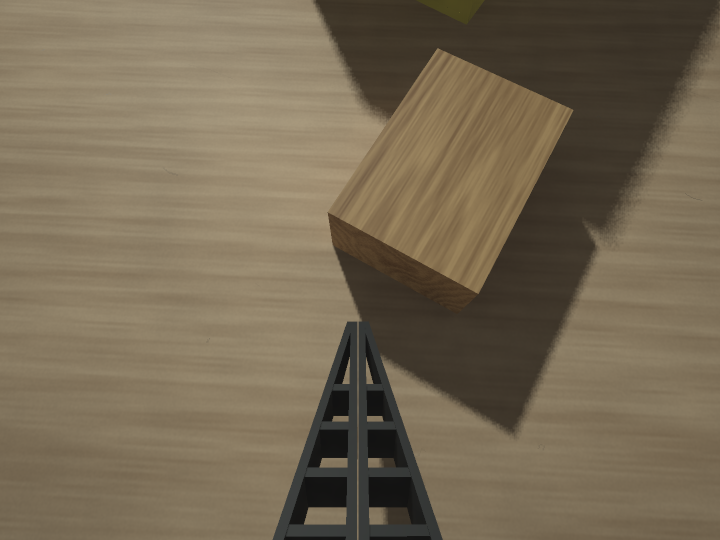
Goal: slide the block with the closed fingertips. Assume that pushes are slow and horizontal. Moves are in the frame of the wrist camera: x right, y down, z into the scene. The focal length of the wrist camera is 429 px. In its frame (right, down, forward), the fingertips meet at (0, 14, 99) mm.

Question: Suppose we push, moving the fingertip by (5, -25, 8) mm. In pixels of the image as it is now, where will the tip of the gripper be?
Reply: (379, 226)

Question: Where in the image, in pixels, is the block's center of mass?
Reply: (447, 180)

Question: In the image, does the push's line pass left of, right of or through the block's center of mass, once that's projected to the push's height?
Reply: Left of it

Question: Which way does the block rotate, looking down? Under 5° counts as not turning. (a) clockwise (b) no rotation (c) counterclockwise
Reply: a

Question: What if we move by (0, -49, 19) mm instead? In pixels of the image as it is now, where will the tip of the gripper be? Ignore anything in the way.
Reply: (358, 142)

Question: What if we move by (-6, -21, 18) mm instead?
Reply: (337, 245)
